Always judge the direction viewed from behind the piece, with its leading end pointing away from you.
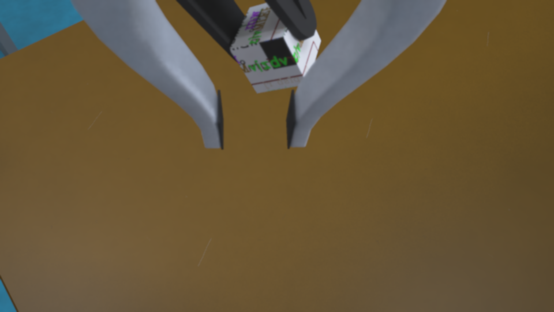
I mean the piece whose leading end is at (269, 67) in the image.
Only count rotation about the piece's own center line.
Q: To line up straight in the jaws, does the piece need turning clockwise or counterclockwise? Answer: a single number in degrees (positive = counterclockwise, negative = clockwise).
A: -10.0

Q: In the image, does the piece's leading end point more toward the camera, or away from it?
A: Toward

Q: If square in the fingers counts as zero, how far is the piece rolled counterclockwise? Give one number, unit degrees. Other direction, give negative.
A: +10.0
